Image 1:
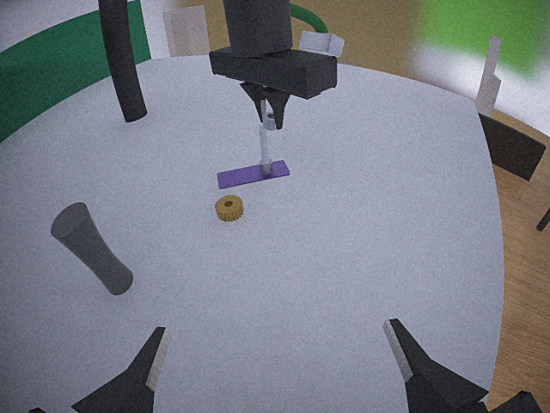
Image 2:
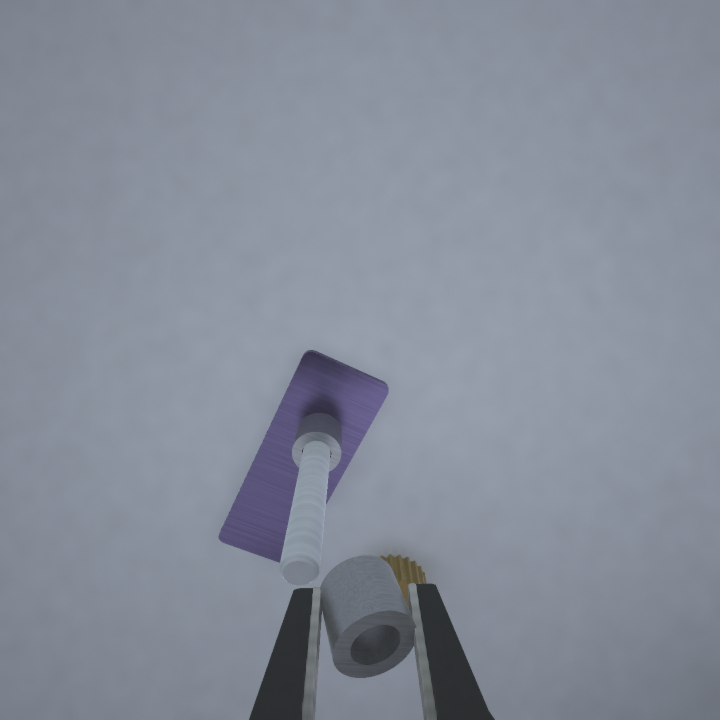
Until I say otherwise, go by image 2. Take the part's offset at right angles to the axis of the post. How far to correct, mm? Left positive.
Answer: 13.2 mm
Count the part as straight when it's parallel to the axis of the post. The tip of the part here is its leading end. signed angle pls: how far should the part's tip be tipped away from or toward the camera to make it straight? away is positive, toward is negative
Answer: -1.6°
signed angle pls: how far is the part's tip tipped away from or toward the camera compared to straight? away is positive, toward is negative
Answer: +1.6°
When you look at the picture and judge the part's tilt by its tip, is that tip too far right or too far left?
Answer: The tip is too far left.
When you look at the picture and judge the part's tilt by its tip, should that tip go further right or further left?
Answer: The tip should go further right.
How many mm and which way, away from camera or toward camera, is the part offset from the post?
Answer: 2.1 mm toward the camera.
